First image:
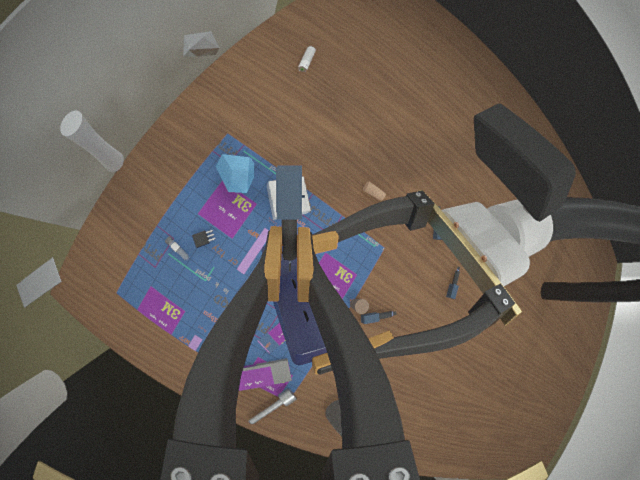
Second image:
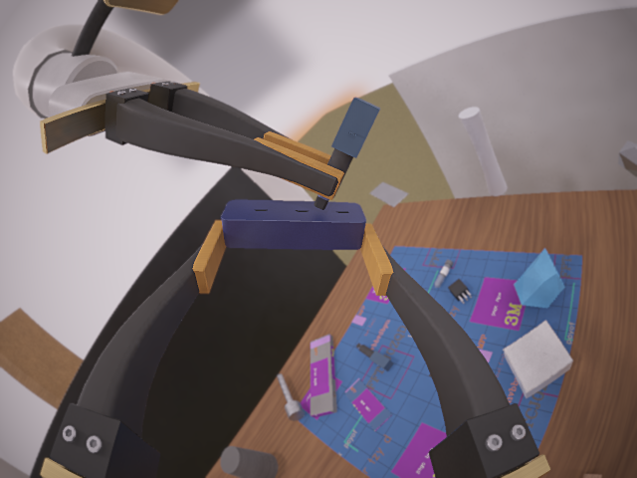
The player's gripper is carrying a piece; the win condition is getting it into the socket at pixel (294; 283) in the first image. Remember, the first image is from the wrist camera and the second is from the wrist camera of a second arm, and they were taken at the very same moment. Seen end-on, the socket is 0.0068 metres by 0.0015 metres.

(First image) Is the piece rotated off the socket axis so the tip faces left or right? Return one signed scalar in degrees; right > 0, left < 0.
3

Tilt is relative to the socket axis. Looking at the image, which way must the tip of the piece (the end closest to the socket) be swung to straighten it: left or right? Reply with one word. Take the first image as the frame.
left

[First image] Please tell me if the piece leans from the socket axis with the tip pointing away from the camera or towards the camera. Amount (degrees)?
Towards, 18 deg

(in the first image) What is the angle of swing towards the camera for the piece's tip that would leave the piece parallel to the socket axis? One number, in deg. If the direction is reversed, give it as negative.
-18

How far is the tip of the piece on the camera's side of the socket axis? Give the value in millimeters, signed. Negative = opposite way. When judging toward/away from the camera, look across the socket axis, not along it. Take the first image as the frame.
-8

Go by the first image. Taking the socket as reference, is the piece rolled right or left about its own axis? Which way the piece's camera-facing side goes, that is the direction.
Left

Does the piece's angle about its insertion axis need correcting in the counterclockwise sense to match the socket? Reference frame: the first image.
Yes.
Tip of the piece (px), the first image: (290, 269)
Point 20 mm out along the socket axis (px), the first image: (295, 259)
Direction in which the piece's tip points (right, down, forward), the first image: [-0.04, 0.88, 0.47]
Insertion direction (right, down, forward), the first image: [-0.10, 0.69, 0.71]
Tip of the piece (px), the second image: (318, 207)
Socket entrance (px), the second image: (302, 211)
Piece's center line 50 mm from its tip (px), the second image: (363, 112)
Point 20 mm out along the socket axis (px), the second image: (303, 172)
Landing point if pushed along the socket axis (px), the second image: (318, 211)
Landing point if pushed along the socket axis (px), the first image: (290, 271)
